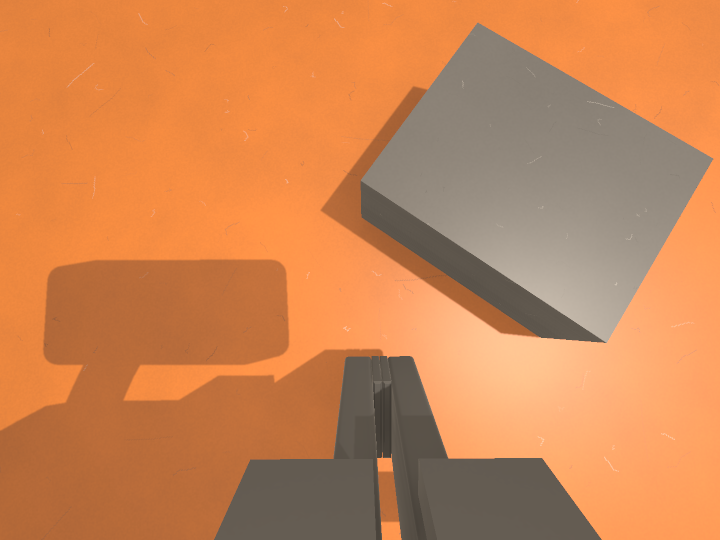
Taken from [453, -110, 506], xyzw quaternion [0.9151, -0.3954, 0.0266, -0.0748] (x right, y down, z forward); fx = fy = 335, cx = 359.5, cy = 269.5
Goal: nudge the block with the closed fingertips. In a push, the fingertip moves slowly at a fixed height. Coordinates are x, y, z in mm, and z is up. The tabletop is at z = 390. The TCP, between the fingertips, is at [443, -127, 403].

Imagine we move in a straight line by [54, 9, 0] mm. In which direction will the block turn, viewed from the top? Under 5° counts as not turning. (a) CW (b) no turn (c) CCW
b

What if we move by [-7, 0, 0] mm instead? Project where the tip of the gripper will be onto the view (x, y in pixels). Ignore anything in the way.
[363, 406]

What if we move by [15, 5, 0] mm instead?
[401, 340]
